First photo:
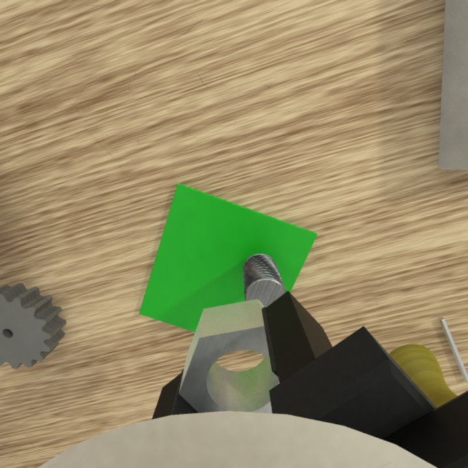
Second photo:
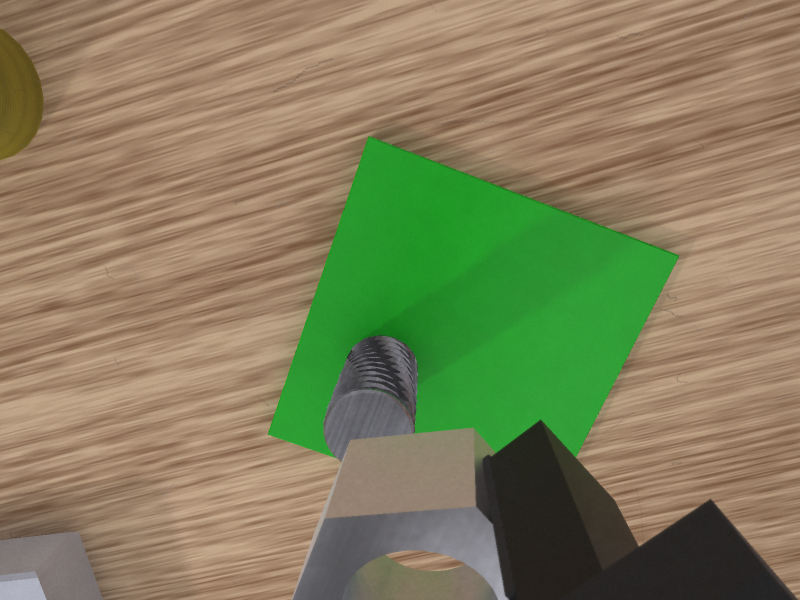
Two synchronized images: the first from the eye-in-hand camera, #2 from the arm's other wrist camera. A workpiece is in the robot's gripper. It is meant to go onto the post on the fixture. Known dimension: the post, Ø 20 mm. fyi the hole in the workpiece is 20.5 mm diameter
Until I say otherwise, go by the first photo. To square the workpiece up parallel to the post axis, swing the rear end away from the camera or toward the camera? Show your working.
If it were straight, the workpiece would be seen about 39° from end-on
It's seen about 34° from end-on
Its rear end leans 39 - 34 = 5° toward the camera, so its leading end points away from the camera
So: Away
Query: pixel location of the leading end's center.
(238, 345)
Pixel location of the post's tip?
(265, 298)
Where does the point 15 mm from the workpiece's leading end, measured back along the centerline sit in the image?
(242, 377)
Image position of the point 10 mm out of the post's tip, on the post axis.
(268, 310)
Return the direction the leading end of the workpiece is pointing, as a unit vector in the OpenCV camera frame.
[-0.03, -0.19, 0.98]
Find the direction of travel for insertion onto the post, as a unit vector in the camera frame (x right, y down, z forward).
[0.03, -0.26, 0.96]
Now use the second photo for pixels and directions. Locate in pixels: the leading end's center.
(428, 520)
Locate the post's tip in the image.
(368, 432)
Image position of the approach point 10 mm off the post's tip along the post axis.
(363, 458)
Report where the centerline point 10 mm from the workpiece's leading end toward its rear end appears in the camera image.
(424, 570)
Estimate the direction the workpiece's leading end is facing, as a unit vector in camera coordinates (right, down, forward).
[0.09, -0.34, 0.94]
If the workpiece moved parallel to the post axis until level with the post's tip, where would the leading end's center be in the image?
(428, 426)
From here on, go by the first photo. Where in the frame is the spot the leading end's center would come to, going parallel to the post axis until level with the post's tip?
(238, 301)
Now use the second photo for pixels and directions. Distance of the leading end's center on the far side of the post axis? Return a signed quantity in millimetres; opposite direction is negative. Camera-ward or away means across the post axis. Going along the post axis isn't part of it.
-2.8
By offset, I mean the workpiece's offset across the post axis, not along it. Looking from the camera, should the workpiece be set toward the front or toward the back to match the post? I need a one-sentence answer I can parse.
It should be set toward the back.
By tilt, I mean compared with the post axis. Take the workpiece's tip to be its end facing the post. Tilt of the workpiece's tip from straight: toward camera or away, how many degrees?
Toward, 5°
